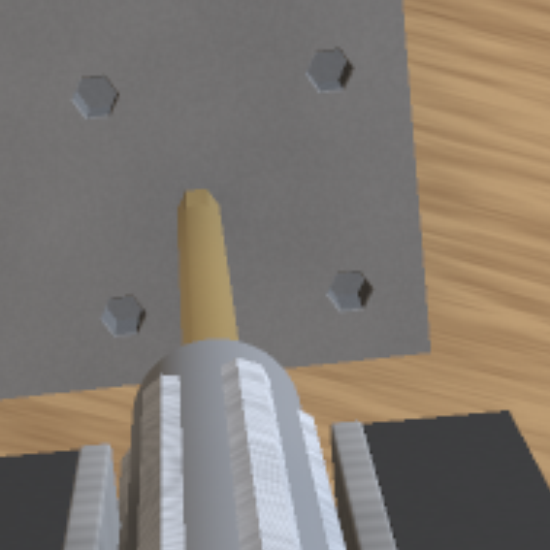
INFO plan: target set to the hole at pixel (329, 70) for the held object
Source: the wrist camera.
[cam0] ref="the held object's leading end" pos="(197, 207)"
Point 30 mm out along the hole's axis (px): (354, 113)
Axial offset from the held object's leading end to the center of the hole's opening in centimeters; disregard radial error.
Unclear when looking along the axis: probably 0.00 to 0.40 cm. A side view would help.
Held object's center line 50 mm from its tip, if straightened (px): (203, 323)
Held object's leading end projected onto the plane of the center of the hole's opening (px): (197, 206)
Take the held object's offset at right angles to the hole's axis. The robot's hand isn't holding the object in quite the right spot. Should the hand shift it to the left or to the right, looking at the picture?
It should shift it to the right.
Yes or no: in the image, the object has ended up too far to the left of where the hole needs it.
Yes
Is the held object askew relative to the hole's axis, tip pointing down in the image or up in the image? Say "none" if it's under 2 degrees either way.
none
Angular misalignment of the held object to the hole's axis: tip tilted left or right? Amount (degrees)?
Left, 1 degree
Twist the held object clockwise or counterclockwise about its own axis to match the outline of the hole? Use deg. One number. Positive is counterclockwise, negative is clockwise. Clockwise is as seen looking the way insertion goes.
1
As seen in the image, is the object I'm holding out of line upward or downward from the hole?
downward
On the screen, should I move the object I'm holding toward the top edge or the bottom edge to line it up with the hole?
top
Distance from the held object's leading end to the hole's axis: 2.50 cm
